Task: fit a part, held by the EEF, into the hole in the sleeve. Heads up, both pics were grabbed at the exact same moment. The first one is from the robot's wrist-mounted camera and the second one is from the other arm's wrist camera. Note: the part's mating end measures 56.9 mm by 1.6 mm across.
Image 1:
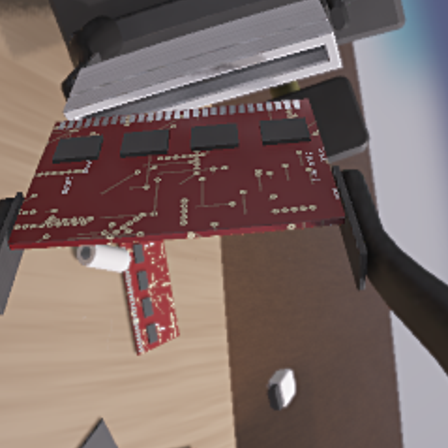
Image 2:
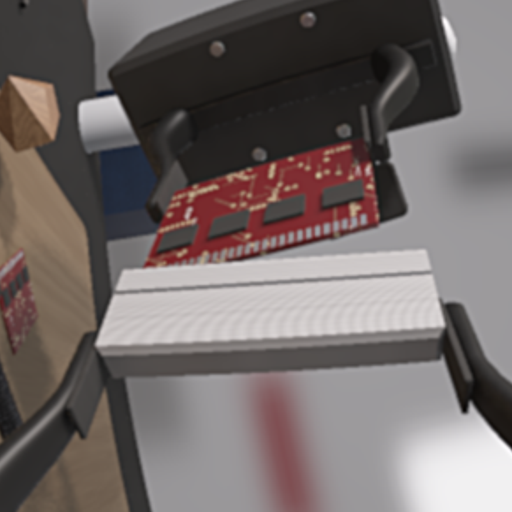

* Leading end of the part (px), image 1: x=180, y=112
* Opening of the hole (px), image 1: x=198, y=89
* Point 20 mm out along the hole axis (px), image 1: x=196, y=137
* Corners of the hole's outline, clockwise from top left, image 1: x=77, y=118, x=324, y=45, x=328, y=60, x=83, y=131
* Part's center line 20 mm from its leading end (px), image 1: x=176, y=162
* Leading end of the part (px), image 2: x=249, y=257
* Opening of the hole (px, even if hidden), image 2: x=272, y=275
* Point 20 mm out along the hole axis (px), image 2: x=277, y=222
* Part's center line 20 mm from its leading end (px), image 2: x=259, y=208
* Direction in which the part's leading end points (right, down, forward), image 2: [0.01, 0.61, -0.79]
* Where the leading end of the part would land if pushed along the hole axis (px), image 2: x=248, y=269
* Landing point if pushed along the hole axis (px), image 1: x=181, y=102
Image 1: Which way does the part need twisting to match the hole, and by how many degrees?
Counterclockwise, 13.0°
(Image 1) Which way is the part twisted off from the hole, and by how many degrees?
Clockwise, 13.0°
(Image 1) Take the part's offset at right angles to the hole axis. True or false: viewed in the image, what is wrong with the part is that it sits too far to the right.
False
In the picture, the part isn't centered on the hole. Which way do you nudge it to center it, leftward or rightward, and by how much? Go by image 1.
Rightward, 4 mm
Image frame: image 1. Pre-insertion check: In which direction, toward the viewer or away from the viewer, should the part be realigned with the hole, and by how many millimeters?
Toward the viewer, 4 mm
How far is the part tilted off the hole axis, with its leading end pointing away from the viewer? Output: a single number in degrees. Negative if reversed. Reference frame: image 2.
-1.3
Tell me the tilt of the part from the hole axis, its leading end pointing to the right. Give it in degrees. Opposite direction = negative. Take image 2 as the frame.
-1.7
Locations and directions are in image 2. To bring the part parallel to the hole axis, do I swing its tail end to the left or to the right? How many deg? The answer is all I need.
1.7° left
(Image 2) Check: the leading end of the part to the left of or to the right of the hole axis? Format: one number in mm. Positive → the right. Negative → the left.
-5
